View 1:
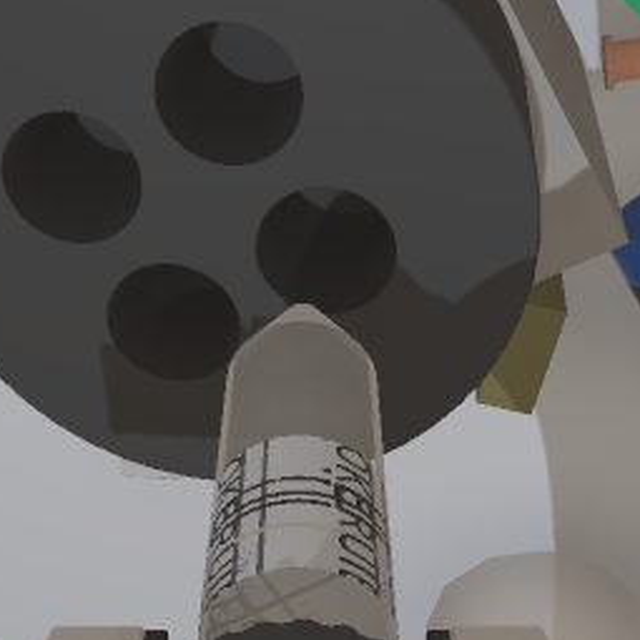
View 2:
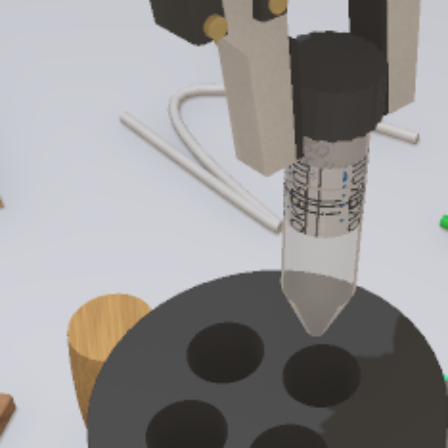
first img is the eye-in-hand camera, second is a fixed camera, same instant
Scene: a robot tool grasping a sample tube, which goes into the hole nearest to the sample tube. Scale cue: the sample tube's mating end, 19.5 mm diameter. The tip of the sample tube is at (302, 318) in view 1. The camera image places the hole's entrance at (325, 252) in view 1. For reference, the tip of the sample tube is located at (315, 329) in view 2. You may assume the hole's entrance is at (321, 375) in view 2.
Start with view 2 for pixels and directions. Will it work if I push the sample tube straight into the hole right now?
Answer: No. Tilt the sample tube's back end 5° to the left and 4° nearer to the camera, pivoting on its tip. Shift the sample tube 1.0 mm to the right. Then slide it straight in.

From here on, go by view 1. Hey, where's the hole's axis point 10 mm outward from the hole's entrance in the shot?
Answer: (319, 282)

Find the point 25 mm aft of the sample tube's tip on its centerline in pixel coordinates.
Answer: (301, 419)

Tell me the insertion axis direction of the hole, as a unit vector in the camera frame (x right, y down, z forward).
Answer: [0.11, -0.50, 0.86]

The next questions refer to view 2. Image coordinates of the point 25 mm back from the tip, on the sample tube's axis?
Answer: (319, 261)

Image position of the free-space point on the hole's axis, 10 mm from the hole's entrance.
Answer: (320, 353)

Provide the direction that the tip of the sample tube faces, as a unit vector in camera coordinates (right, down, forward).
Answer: [-0.09, 0.71, 0.70]

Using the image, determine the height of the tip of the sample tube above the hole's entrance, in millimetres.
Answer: 21.0

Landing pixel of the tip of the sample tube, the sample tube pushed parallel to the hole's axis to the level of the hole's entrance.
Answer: (318, 377)

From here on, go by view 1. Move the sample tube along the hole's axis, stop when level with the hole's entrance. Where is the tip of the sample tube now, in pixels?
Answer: (318, 250)

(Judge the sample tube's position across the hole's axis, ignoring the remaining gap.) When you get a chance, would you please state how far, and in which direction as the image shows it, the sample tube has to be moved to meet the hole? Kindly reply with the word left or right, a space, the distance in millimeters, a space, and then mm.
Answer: right 1.2 mm

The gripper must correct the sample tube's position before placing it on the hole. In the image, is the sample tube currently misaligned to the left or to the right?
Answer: To the left
